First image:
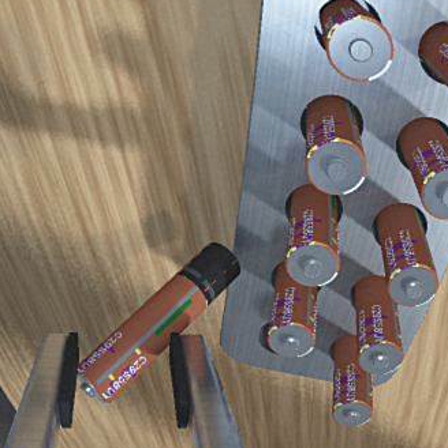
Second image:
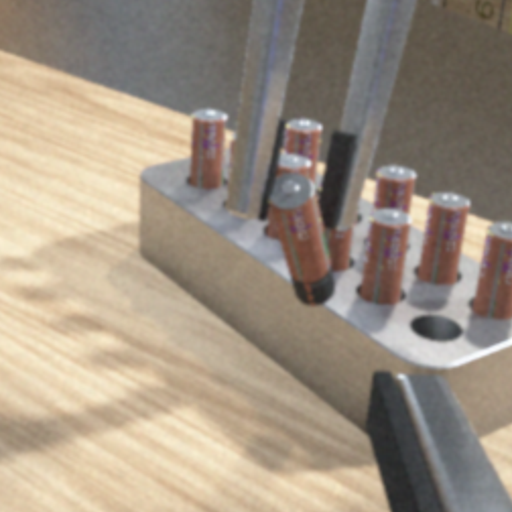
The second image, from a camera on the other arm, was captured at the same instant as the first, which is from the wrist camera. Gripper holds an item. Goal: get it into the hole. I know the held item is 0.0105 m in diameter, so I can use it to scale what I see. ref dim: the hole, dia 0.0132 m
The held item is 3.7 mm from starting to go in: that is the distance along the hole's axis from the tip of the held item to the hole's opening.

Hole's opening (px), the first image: (281, 338)
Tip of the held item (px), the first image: (224, 258)
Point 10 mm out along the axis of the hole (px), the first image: (278, 364)
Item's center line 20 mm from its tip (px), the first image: (167, 313)
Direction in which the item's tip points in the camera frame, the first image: [0.69, -0.65, 0.33]
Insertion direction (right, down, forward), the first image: [0.26, -0.63, 0.73]
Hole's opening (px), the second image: (436, 327)
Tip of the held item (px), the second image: (314, 289)
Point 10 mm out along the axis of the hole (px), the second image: (442, 292)
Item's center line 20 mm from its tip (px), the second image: (304, 247)
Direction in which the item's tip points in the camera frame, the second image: [0.20, 0.48, 0.85]
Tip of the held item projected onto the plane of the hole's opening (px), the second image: (313, 301)
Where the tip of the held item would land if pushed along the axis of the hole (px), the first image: (227, 249)
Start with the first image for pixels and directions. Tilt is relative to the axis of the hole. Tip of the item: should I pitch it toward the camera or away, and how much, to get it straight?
Away, 18°
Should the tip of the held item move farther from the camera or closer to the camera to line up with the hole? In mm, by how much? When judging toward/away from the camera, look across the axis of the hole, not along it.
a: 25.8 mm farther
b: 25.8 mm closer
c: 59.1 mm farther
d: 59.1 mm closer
a
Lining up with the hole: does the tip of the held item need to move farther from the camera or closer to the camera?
Farther
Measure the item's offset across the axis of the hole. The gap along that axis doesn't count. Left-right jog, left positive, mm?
-18.1 mm
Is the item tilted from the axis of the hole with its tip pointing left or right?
Right
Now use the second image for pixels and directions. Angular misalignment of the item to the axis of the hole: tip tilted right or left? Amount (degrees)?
8° right
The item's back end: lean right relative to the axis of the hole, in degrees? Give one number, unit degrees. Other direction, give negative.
-8
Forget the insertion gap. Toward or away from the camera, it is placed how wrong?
Too far away from the camera
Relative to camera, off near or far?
Far
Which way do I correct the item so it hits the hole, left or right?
right
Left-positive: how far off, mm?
31.1 mm
